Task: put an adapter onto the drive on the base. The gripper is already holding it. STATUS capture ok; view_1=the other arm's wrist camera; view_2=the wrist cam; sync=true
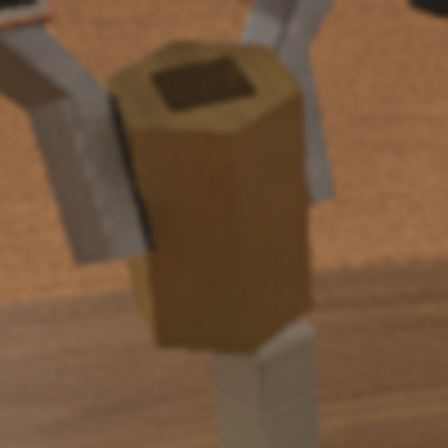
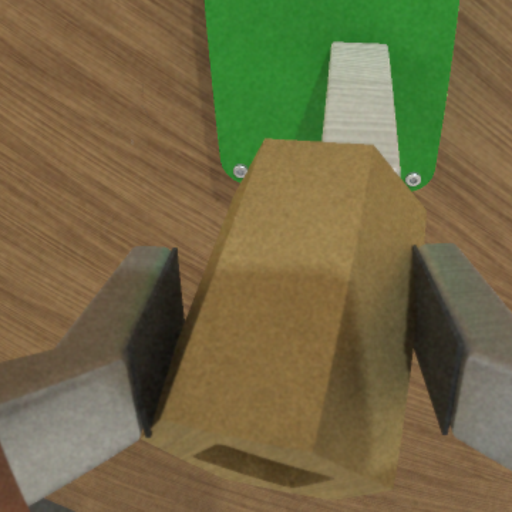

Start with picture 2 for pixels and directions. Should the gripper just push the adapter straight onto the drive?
Not yet. Tilt the adapter's tail end 7 degrees to the right and 8 degrees nearer to the camera, pivoting on its leading end. Turn it 24 degrees anticlockwise, as seen from its tail end. Move the adapter 4.7 mm to the right and 4.0 mm further from the camera. Then push it straight on.
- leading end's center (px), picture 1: (221, 302)
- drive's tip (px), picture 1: (261, 322)
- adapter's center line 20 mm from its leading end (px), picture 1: (212, 197)
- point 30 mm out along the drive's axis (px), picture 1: (249, 147)
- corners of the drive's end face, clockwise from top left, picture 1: (215, 323), (263, 301), (307, 320), (259, 344)
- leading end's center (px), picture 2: (327, 202)
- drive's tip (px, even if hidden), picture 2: (357, 205)
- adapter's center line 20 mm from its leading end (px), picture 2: (298, 320)
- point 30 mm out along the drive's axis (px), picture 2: (353, 370)
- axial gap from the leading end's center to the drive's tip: 4.1 mm
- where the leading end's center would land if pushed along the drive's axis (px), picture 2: (328, 185)
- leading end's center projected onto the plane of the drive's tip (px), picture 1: (223, 325)
